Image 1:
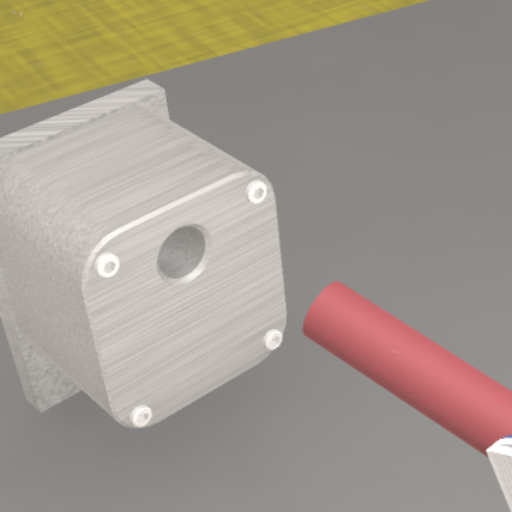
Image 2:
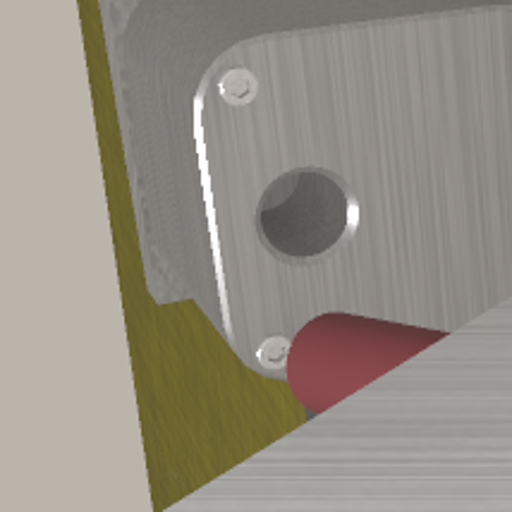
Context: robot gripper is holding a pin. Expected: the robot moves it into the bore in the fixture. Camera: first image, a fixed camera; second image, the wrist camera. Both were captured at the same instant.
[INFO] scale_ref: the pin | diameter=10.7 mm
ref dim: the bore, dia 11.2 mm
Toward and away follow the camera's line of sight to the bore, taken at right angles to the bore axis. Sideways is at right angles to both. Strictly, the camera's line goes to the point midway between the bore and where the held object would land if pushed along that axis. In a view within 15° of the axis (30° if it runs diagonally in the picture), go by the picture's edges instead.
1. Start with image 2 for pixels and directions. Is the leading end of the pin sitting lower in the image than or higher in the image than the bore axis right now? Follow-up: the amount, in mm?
0.7 mm lower

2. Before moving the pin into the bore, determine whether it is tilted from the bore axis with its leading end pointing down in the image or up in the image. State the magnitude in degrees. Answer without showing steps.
11° down

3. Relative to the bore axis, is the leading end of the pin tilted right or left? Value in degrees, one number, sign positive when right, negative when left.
-13
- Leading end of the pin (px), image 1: (322, 309)
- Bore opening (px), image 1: (185, 254)
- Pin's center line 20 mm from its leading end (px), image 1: (420, 372)
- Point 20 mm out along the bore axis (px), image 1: (248, 299)
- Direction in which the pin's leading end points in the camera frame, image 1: [-0.79, -0.52, 0.33]
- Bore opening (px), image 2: (307, 217)
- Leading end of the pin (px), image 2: (334, 363)
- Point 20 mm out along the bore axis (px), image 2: (360, 266)
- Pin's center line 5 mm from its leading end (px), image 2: (359, 369)
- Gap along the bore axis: 42.9 mm
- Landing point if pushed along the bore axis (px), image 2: (221, 238)
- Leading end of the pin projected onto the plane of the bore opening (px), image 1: (174, 209)

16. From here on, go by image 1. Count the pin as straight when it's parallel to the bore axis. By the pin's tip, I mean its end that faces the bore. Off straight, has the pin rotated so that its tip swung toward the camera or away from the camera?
Toward the camera

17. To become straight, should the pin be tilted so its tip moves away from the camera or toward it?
It should be tilted so its tip moves away from the camera.
